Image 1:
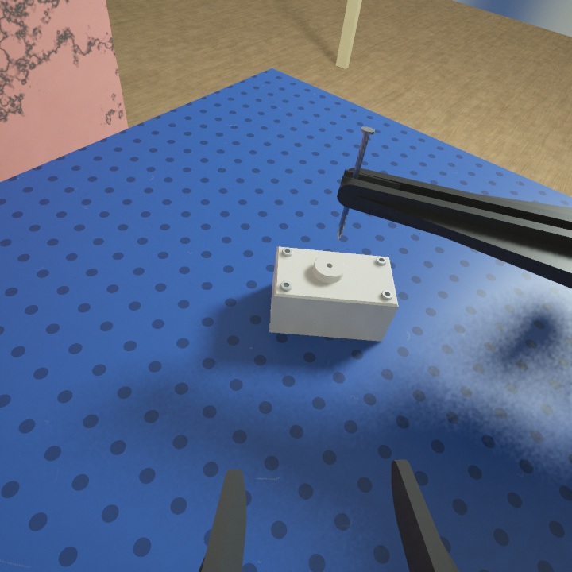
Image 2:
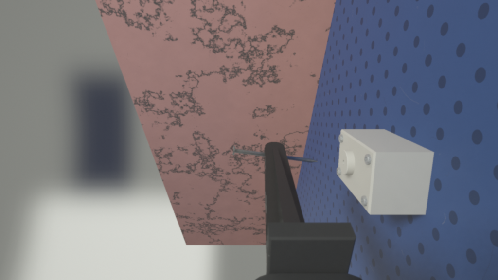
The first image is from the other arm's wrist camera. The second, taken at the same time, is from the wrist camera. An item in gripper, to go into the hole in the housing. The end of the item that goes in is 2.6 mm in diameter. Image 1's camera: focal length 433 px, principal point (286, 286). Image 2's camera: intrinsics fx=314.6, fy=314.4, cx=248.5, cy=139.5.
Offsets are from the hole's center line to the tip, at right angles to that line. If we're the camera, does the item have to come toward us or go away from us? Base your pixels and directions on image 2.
away from us

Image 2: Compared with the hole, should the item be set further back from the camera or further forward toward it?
Further back

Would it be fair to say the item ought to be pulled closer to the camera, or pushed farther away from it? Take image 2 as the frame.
pushed

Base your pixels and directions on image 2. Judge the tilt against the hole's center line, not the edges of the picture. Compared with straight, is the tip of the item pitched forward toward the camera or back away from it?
The tip is pitched back away from the camera.

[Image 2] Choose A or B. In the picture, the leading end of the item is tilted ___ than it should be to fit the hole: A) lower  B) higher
A

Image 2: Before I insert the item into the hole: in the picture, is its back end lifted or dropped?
Lifted
